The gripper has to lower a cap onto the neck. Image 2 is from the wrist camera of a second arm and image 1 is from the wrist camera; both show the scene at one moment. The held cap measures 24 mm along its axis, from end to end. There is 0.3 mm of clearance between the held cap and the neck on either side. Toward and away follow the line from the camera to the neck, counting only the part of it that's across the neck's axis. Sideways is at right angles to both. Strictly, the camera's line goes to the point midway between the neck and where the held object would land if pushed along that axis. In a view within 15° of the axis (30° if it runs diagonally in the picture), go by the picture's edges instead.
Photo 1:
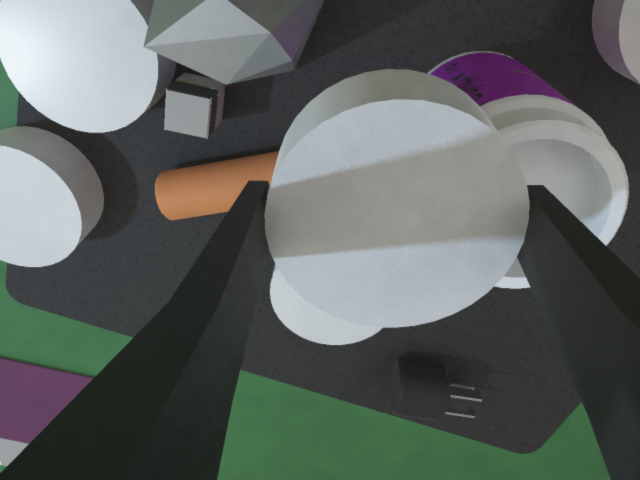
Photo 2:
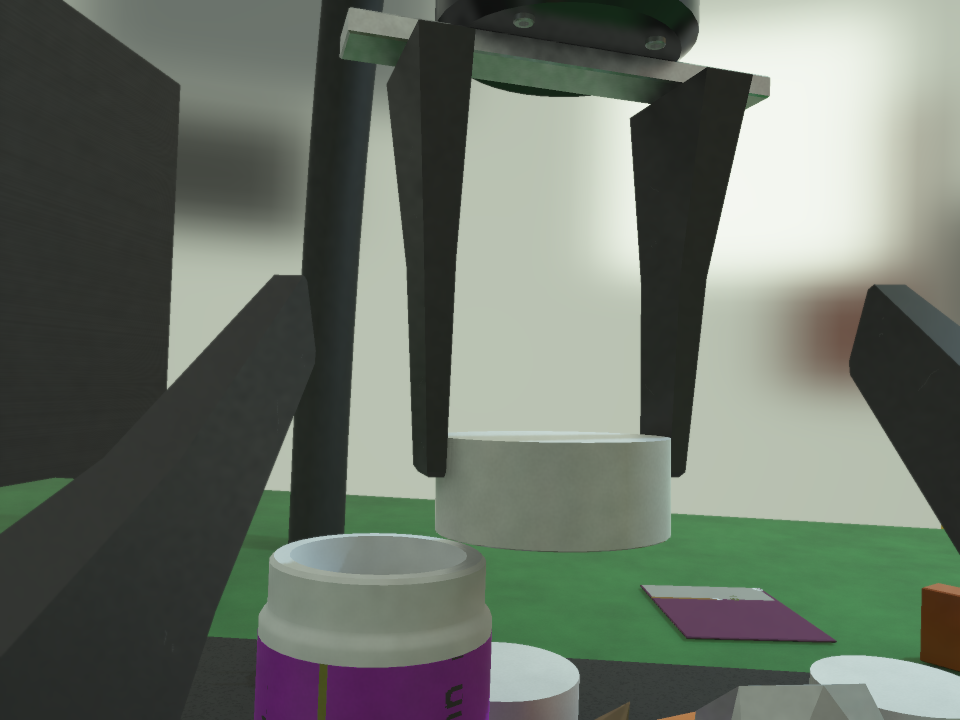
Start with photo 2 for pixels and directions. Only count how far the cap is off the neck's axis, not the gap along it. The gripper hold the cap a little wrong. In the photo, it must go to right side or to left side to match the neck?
Left side
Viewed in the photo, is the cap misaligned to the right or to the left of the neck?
Right
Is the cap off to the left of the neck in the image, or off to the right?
It's off to the right.
